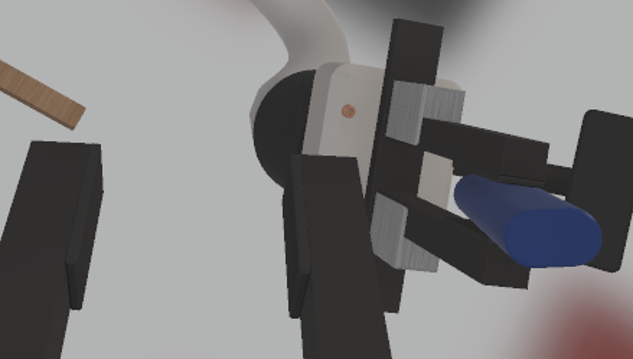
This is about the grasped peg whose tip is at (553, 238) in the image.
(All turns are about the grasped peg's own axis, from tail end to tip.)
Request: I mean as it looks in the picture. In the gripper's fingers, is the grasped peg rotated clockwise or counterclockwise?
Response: counterclockwise
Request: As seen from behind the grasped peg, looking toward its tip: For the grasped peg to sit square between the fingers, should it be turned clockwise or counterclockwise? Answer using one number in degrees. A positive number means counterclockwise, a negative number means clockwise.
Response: 13
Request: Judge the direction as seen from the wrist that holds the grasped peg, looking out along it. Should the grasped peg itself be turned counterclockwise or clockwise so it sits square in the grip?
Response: counterclockwise
